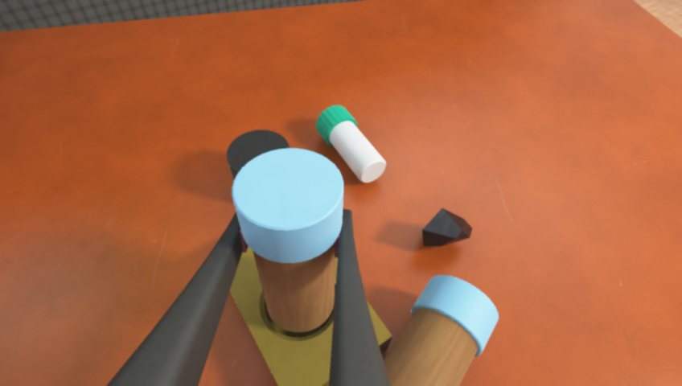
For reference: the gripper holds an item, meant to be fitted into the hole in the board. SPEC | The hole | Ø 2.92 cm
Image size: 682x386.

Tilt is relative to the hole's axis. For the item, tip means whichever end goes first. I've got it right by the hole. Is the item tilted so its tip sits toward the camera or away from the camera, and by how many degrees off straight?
Tip toward the camera, 4°
